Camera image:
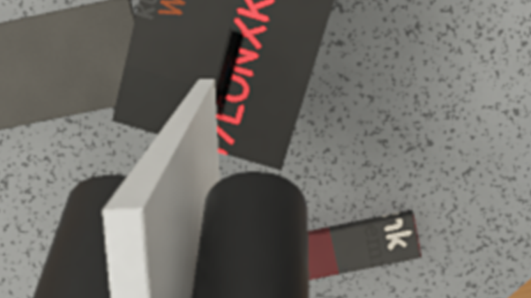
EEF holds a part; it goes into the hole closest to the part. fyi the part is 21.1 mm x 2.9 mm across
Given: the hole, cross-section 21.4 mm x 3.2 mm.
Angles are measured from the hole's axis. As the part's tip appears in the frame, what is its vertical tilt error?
Tip tilted down

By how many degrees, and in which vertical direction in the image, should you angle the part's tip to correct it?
4° up

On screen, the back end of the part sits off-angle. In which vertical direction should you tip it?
Down

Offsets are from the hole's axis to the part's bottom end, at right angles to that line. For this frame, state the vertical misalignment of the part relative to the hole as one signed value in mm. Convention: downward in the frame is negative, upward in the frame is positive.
-4.6 mm

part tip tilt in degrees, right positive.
-3

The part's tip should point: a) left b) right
b

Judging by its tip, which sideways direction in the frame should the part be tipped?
Right

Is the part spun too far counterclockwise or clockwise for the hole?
Counterclockwise
